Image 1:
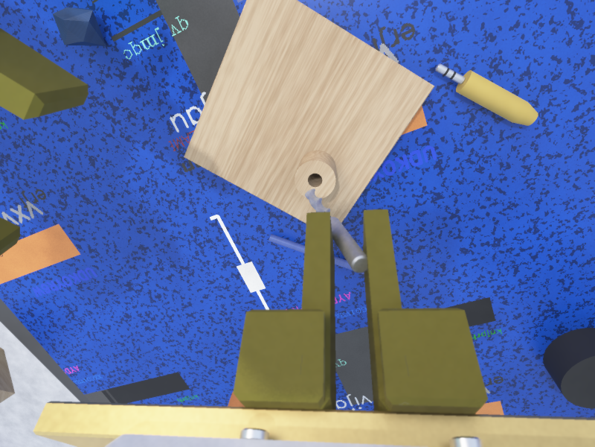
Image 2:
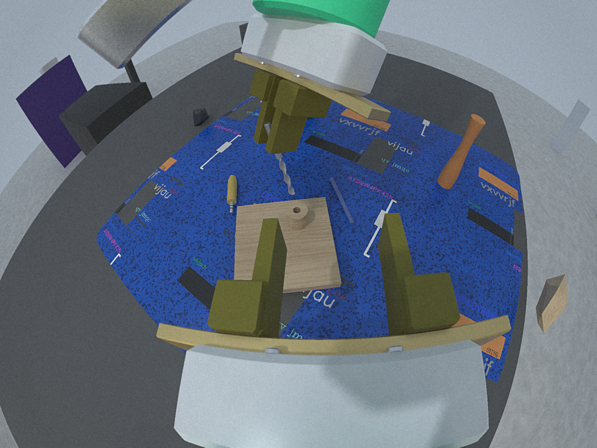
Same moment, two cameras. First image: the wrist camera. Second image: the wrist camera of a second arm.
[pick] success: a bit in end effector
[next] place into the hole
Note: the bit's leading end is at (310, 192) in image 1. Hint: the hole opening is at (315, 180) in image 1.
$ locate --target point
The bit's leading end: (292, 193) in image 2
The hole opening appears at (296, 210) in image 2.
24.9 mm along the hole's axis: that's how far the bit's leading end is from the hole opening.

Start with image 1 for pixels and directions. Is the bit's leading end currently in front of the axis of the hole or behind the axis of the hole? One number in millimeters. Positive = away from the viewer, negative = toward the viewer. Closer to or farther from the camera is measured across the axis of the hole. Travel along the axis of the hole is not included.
-3.1
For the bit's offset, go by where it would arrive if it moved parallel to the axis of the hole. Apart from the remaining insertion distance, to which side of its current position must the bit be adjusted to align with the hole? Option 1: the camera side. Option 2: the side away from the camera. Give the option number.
2
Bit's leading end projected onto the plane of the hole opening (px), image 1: (314, 173)
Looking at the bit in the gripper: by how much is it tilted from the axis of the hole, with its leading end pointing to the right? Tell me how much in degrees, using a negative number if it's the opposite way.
-14.9
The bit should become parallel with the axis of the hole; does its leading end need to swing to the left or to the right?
Right
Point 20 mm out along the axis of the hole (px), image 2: (295, 195)
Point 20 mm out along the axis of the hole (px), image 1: (312, 195)
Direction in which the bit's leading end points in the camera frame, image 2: [0.24, 0.67, 0.70]
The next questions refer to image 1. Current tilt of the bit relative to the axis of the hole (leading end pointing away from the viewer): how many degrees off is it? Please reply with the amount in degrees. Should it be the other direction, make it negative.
6.5
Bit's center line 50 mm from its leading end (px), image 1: (347, 246)
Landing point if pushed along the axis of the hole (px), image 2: (294, 212)
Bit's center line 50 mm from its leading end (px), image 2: (272, 137)
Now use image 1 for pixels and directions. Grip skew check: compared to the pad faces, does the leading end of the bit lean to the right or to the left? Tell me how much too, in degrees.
Left, 16.1 deg
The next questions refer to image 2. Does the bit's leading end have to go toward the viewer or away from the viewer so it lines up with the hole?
Away
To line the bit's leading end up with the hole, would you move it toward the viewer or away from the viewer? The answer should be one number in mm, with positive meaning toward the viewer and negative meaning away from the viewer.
-2.0
